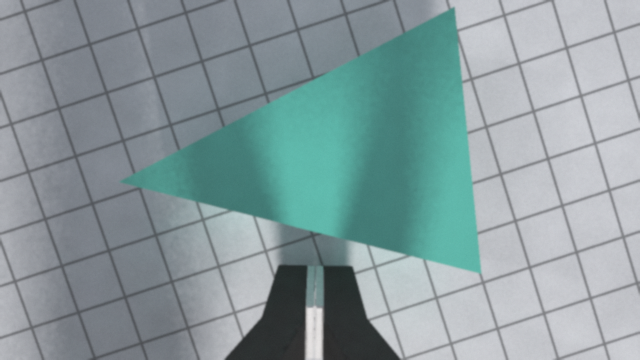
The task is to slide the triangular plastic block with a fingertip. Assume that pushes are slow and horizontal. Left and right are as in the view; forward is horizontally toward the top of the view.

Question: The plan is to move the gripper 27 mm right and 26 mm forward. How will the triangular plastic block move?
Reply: It slides, and turns counterclockwise by about 25° (seen from above).
